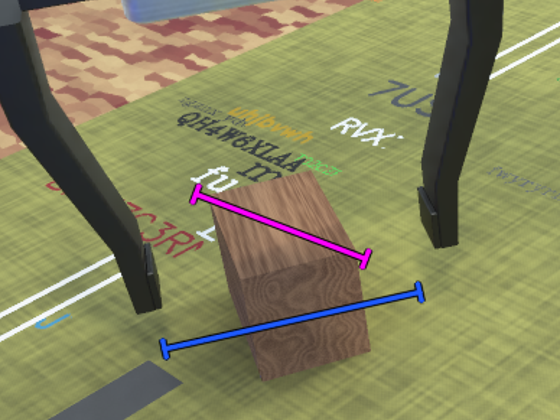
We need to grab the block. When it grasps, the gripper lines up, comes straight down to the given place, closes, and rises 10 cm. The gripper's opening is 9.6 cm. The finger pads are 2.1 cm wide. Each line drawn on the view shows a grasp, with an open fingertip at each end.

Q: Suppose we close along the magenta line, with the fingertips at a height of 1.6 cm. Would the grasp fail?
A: Yes
